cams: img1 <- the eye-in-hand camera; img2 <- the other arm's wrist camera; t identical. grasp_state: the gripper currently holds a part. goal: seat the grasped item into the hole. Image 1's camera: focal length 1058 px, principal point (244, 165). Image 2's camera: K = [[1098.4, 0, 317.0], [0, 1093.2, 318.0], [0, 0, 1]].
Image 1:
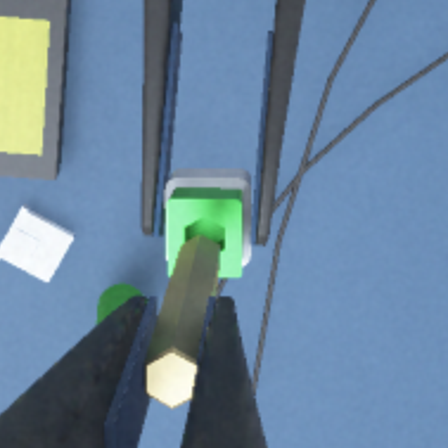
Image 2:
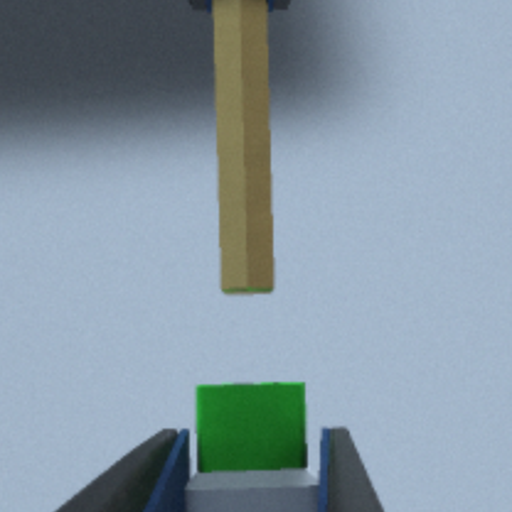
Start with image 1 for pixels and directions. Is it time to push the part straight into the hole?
Yes. It's lined up and straight, so slide it straight in.
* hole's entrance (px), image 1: (204, 238)
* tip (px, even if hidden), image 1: (200, 255)
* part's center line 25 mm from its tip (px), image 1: (189, 301)
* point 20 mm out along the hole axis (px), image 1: (197, 270)
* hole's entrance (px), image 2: (250, 383)
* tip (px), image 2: (248, 293)
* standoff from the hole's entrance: 11.4 mm
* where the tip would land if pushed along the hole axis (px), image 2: (250, 383)
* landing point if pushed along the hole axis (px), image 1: (204, 238)
